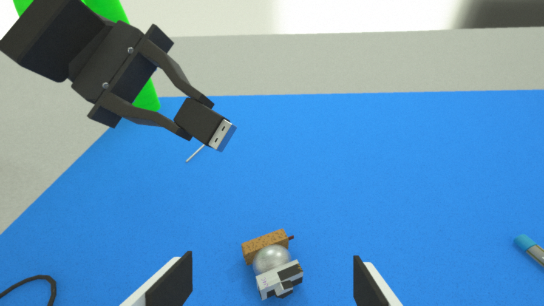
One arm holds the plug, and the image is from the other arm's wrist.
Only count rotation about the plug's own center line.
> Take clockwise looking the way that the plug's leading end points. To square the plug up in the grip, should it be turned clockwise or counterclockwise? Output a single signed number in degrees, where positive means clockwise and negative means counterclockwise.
-4
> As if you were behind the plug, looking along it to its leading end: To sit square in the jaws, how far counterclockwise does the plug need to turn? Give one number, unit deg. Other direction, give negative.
4
